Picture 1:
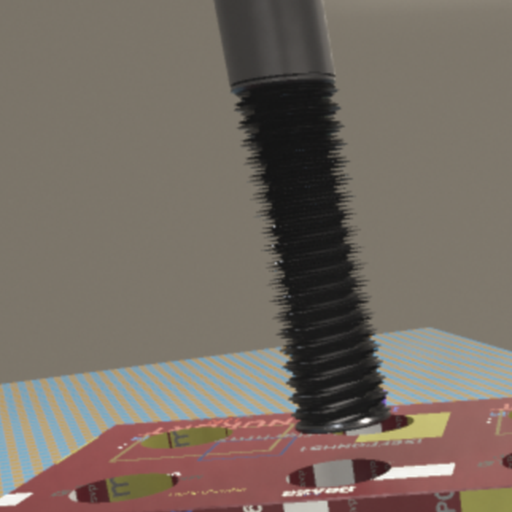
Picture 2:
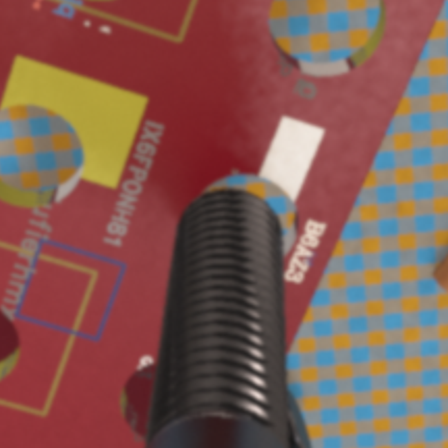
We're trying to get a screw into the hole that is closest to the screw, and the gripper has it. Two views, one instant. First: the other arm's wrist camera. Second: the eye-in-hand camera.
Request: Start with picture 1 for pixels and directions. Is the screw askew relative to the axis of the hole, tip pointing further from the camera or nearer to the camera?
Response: Nearer
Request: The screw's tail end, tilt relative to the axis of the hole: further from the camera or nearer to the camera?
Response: Further
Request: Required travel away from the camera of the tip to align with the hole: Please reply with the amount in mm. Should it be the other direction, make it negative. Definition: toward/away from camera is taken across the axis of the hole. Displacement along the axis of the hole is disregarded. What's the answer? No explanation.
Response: -3.5
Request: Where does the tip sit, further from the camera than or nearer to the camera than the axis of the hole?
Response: Further
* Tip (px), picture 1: x=343, y=424
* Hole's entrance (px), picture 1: x=339, y=472
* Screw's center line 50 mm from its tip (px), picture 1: x=297, y=164
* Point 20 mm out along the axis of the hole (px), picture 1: x=325, y=373
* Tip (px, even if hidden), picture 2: x=229, y=233
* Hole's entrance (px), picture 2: x=244, y=224
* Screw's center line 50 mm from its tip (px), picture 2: x=219, y=404
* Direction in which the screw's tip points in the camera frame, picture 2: [0.05, -0.40, 0.92]
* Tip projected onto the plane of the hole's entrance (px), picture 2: x=227, y=211
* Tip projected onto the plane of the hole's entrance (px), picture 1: x=349, y=467
